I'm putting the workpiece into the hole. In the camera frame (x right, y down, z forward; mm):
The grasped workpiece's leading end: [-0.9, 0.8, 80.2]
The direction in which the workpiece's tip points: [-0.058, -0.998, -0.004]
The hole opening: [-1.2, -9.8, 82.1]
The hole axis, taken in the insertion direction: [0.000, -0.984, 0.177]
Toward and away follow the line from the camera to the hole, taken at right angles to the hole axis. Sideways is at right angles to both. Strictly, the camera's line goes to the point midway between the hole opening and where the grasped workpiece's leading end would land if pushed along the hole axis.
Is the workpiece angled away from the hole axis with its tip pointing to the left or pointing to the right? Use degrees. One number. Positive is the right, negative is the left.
-3
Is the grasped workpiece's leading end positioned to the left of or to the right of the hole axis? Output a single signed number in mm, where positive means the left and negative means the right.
-0.3
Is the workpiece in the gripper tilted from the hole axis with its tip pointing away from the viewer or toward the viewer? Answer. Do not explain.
toward
